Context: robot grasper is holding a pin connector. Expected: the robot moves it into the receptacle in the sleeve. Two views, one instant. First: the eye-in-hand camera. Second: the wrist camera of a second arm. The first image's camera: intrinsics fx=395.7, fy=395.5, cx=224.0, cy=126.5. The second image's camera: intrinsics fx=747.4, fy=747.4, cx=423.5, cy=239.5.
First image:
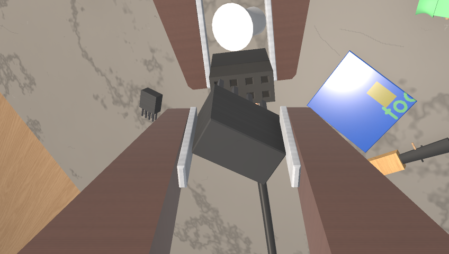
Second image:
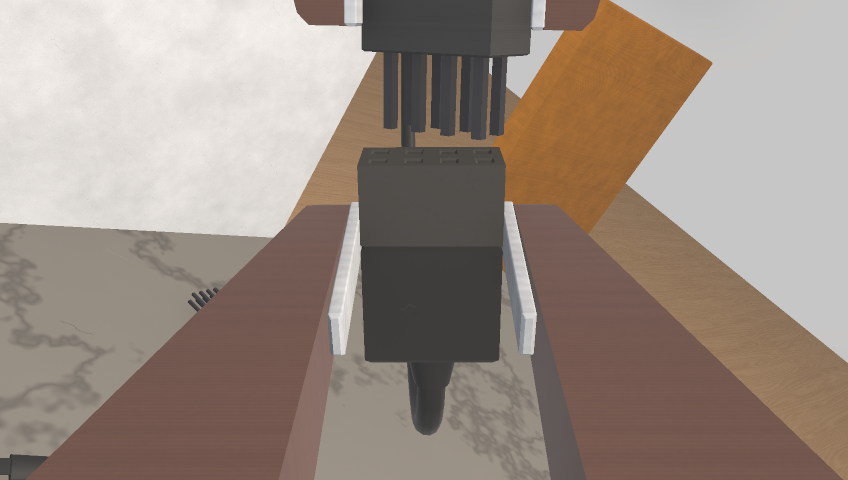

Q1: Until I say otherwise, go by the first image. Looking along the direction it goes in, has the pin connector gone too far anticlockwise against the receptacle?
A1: No

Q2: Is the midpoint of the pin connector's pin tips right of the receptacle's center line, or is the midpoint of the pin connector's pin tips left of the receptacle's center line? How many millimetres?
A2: Left, 1.6 mm

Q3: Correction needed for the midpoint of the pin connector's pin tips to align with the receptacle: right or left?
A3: Right

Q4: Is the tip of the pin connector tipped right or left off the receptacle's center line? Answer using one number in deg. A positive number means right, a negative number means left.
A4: +1.3

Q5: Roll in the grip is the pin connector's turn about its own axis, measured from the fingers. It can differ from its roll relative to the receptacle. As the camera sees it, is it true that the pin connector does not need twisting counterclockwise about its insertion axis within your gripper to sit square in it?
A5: No

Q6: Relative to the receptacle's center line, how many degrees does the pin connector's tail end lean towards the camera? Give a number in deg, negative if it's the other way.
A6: -4.5

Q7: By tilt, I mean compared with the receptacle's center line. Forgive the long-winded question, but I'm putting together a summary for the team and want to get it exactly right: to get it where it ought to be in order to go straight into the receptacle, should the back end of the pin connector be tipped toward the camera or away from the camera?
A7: Toward

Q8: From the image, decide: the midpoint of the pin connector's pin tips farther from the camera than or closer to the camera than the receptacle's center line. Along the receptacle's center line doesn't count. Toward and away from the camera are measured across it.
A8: Farther

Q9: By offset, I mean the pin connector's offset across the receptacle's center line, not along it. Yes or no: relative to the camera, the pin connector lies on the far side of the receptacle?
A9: Yes

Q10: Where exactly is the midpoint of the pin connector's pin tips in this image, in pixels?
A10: (238, 98)

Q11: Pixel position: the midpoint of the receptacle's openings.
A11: (242, 89)

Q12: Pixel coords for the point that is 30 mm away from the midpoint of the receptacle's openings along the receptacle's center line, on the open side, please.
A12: (245, 128)

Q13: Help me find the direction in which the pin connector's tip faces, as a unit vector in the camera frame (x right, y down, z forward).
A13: [0.03, -0.49, 0.87]

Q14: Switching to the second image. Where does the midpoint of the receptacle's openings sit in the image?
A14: (431, 155)

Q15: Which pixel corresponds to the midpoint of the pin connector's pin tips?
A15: (442, 131)

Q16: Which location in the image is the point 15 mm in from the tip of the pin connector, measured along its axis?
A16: (445, 25)

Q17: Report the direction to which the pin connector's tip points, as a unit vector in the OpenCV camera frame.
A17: [-0.02, 0.96, 0.29]

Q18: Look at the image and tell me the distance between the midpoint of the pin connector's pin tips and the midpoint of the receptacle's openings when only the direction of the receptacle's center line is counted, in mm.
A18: 3.2 mm

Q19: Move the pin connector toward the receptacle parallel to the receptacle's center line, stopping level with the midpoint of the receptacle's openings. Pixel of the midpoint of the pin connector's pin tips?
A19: (442, 153)

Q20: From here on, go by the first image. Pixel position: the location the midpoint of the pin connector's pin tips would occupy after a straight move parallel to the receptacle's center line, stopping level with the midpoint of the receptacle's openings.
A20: (238, 95)
